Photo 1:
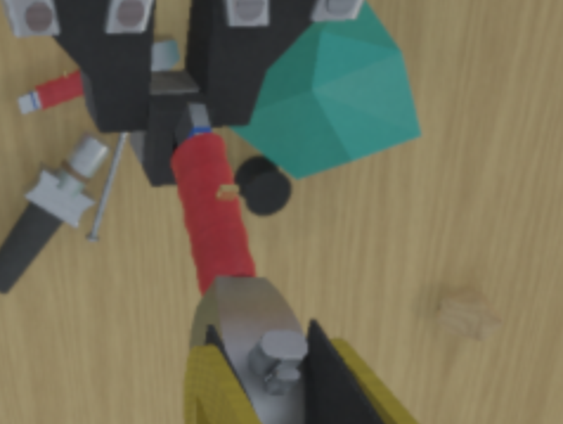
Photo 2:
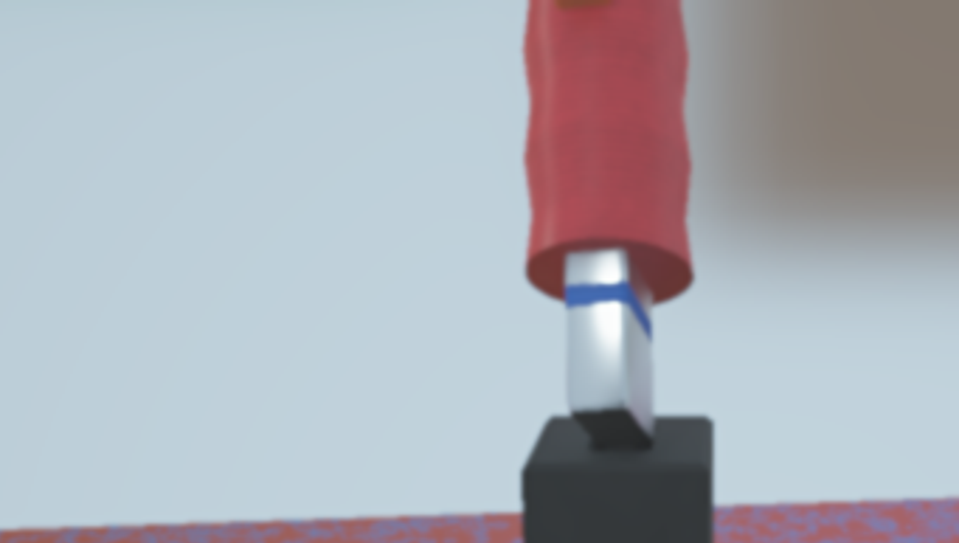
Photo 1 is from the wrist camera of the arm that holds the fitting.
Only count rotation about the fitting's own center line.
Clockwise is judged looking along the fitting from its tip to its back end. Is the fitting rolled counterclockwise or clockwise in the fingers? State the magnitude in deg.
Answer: 9 deg counterclockwise

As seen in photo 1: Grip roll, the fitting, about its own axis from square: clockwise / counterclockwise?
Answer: clockwise
